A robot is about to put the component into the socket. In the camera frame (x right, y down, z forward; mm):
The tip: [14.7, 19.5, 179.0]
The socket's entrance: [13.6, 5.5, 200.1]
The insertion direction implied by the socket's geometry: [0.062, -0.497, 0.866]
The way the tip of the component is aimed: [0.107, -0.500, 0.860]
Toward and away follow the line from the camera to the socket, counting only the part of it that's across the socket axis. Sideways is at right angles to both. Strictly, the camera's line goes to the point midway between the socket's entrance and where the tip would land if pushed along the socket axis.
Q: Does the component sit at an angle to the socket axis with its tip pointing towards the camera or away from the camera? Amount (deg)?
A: Towards, 0.2°
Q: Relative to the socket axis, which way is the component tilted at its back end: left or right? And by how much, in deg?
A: Left, 2.6°
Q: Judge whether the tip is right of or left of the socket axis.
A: Right
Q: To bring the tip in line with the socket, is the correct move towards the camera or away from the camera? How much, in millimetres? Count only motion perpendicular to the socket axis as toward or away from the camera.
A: Towards, 2 mm
